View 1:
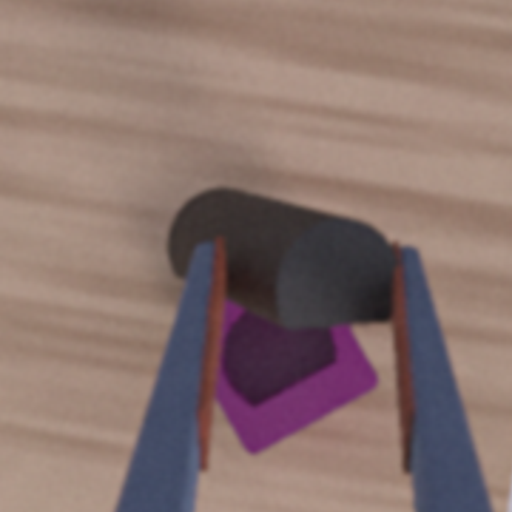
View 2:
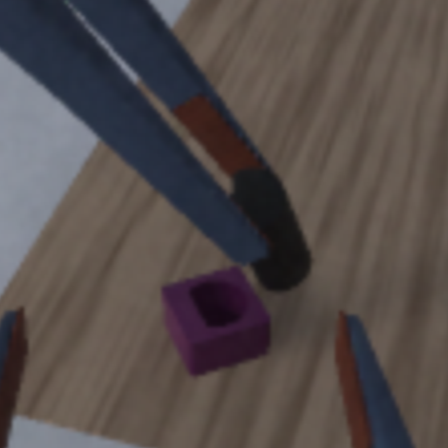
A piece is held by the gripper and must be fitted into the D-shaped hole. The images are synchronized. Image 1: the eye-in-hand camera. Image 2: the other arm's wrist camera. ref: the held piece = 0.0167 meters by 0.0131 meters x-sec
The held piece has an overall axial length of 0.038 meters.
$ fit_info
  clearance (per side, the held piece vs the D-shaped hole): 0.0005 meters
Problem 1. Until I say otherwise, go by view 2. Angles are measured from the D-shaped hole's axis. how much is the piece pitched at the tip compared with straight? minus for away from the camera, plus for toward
-24°
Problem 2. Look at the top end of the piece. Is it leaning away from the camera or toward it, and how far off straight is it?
Toward the camera, 24 degrees
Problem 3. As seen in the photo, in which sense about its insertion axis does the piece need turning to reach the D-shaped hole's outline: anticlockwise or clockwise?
anticlockwise
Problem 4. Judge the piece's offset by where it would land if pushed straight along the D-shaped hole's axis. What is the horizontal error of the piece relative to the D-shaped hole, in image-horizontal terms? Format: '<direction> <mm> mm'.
right 17.2 mm
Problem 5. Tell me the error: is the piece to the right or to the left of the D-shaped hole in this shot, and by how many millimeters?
To the right, 17.2 millimeters
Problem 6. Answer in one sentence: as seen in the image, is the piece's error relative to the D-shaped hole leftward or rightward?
Its error is rightward.
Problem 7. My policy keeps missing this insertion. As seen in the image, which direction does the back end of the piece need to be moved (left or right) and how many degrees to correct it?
Right, 13 degrees
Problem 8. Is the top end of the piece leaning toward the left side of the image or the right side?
Left side
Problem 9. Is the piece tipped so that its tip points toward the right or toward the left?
Its tip points toward the right.
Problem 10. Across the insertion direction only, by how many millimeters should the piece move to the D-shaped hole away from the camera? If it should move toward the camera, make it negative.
-6.7 mm
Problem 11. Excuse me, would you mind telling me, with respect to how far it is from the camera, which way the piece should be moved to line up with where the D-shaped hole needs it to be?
Nearer the camera
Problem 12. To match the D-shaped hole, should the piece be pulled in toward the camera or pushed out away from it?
Pulled in
